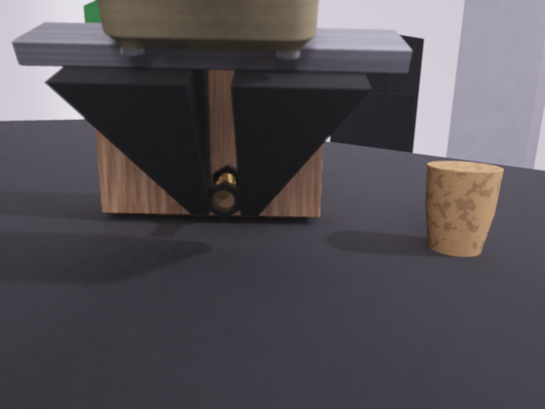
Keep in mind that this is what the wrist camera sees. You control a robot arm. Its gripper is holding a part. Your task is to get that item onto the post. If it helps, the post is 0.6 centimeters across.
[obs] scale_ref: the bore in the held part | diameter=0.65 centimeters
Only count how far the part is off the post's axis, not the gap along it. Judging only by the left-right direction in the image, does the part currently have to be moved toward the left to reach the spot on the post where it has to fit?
Yes

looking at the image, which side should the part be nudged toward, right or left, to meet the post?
left
